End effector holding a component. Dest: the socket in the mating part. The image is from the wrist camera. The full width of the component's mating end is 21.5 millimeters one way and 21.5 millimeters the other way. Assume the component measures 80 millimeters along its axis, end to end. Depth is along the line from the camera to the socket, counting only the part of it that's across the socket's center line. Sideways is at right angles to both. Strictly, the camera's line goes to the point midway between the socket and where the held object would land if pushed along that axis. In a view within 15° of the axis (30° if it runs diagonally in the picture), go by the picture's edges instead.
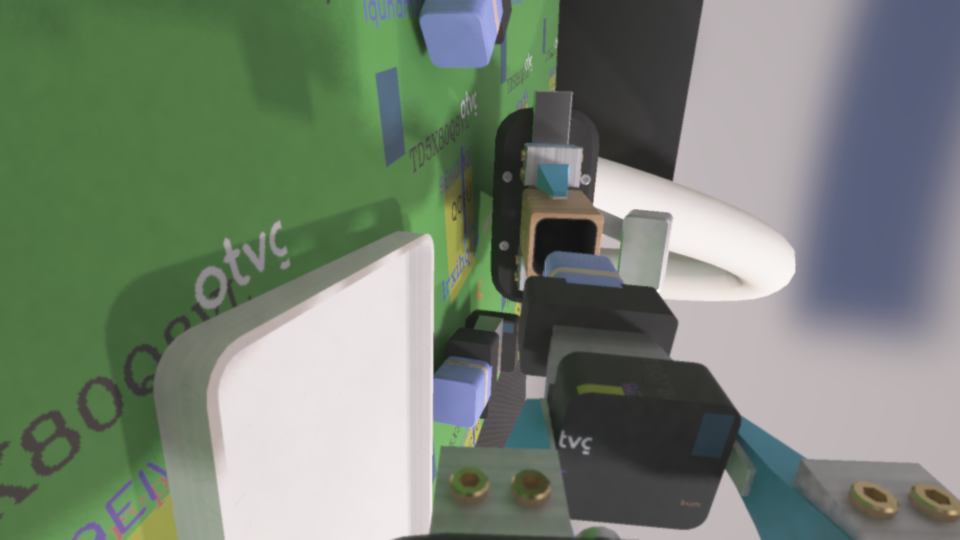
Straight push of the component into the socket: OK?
No. Roll the component 4 degrees counterclockwise, as seen from its rear end. Shift the component 1.6 mm right and 3.8 mm towards the camera. Then guide it straight in.

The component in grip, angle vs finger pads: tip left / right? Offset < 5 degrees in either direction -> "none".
none
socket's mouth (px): (564, 248)
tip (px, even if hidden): (574, 283)
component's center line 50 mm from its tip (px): (605, 369)
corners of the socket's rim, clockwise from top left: (536, 218), (597, 220), (590, 276), (532, 274)
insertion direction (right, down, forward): [0.02, -0.35, 0.94]
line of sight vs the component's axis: 25 degrees
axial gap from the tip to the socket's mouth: 24.2 mm
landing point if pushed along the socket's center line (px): (564, 258)
